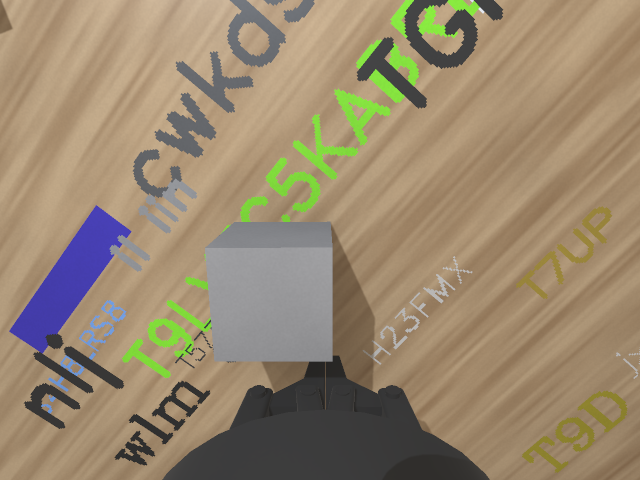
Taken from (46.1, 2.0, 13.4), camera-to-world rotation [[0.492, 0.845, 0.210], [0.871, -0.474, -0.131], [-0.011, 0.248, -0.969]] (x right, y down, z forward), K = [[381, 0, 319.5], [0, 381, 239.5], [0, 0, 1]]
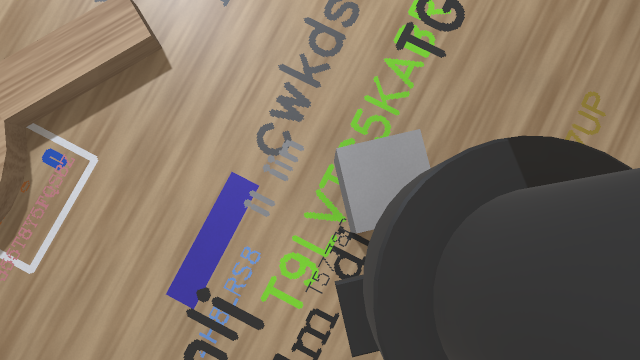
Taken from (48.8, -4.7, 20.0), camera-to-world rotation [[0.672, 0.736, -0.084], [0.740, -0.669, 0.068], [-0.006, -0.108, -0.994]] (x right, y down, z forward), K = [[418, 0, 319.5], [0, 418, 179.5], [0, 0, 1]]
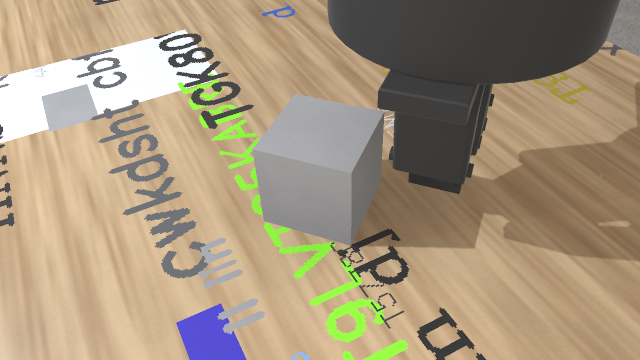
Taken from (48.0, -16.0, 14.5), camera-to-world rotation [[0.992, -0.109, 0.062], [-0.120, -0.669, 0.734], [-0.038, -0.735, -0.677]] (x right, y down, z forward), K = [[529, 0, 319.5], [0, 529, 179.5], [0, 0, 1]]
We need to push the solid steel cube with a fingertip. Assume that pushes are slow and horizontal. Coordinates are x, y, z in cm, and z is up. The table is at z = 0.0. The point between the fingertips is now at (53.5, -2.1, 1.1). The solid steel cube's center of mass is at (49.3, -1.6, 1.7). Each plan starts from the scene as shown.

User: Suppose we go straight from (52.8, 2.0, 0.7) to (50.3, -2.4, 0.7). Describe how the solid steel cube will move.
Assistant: It slides, and turns clockwise by about 45° (seen from above).

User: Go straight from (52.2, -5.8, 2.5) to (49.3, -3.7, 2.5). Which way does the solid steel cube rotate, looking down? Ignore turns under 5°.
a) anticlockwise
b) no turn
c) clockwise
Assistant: c

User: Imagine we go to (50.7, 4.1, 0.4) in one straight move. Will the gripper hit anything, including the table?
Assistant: Yes

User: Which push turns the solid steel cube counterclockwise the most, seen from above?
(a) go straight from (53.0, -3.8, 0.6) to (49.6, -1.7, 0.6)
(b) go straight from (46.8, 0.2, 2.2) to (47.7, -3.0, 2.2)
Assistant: (b)
